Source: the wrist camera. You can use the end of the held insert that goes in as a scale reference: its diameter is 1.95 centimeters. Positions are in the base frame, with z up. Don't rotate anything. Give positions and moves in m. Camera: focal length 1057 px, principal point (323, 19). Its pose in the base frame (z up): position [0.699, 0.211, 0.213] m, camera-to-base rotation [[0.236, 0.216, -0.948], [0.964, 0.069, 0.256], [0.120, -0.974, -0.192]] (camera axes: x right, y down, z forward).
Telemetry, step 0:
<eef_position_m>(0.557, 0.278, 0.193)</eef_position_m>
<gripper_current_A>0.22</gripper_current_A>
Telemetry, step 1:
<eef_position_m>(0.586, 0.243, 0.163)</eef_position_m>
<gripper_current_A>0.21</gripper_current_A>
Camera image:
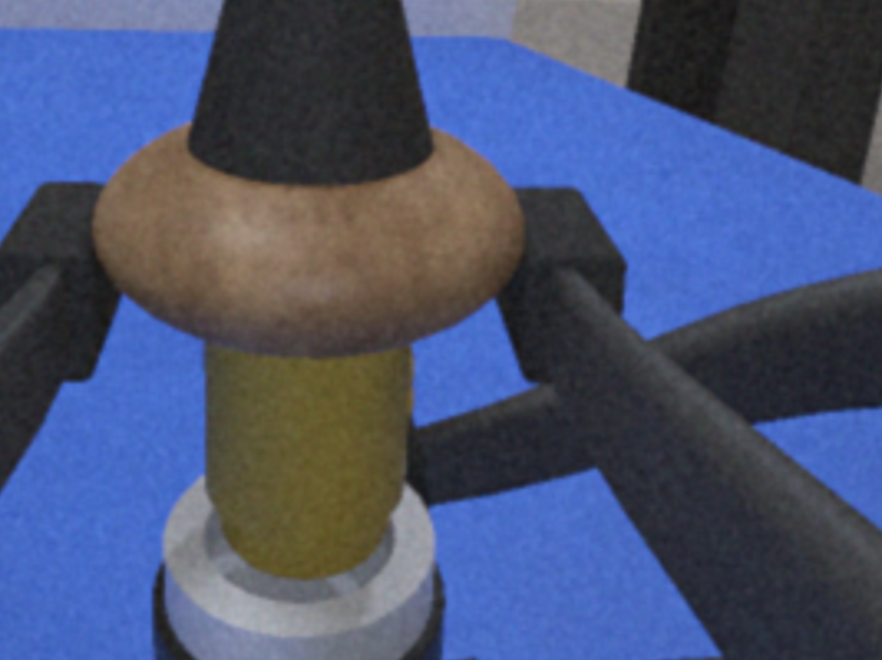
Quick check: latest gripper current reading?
0.21 A
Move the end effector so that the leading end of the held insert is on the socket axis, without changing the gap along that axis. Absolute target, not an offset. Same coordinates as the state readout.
(0.586, 0.242, 0.163)
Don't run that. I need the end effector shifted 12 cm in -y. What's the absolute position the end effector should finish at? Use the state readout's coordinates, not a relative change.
(0.586, 0.123, 0.163)
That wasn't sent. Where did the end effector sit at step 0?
(0.557, 0.278, 0.193)
